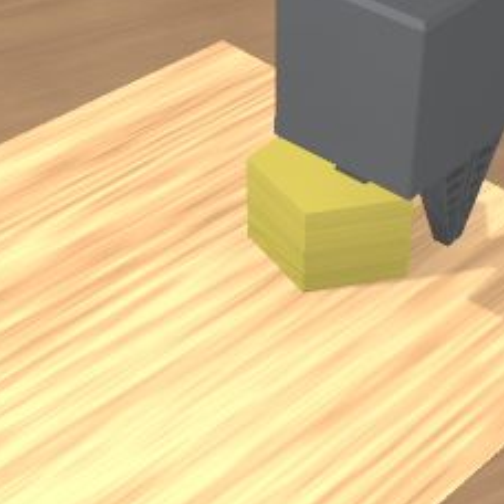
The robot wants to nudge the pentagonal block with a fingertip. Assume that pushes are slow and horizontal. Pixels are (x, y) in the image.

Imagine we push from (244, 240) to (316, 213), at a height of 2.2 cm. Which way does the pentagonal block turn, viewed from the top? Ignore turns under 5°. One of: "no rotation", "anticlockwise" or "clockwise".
anticlockwise

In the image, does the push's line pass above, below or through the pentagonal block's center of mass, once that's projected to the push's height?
Below it

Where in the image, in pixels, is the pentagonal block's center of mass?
(336, 201)

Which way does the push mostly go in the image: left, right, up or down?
right
